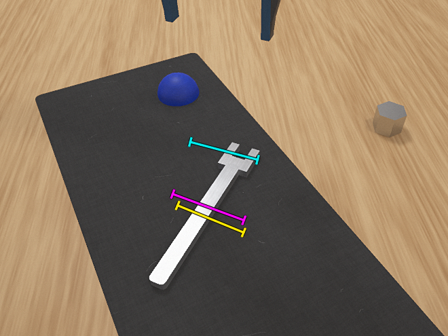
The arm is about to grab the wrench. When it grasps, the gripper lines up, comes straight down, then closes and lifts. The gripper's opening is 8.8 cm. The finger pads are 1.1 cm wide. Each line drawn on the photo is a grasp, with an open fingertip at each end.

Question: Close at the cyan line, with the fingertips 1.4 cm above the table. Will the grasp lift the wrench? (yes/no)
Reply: no
